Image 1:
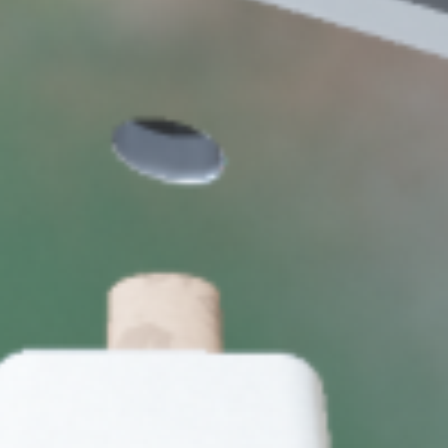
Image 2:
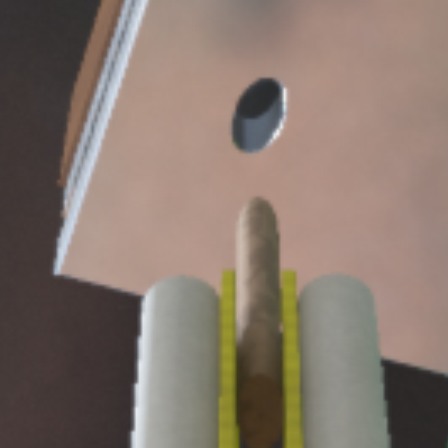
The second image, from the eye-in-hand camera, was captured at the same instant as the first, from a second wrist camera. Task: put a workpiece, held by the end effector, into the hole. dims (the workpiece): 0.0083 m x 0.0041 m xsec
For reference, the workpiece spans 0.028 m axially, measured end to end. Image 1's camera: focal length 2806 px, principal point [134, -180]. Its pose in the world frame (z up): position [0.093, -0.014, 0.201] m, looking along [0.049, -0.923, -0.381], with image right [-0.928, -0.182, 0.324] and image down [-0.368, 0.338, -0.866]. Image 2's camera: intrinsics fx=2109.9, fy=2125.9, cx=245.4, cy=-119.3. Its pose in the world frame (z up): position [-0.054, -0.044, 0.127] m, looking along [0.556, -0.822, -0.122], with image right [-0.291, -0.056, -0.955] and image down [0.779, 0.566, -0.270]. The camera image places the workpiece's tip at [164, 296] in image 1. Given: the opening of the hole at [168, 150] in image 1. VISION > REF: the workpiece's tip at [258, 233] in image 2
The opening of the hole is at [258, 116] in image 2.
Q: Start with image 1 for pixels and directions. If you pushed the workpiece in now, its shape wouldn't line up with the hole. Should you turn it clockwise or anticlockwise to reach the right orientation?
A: Turn it clockwise.

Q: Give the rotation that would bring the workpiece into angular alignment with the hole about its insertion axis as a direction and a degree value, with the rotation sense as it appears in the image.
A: clockwise 18 deg

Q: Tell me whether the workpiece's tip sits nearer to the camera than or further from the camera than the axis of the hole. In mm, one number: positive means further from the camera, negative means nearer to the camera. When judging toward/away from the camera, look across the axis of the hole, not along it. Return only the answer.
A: -0.3

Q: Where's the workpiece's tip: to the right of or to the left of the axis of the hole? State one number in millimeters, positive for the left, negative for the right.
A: 0.6
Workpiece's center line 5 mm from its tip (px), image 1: [165, 335]
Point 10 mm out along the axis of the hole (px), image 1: [170, 216]
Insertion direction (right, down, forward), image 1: [0.00, -0.40, 0.91]
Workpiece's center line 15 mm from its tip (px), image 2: [259, 324]
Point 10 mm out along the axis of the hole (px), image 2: [259, 165]
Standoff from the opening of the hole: 21.7 mm
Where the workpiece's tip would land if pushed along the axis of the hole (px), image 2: [256, 120]
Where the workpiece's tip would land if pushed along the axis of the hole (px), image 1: [161, 148]
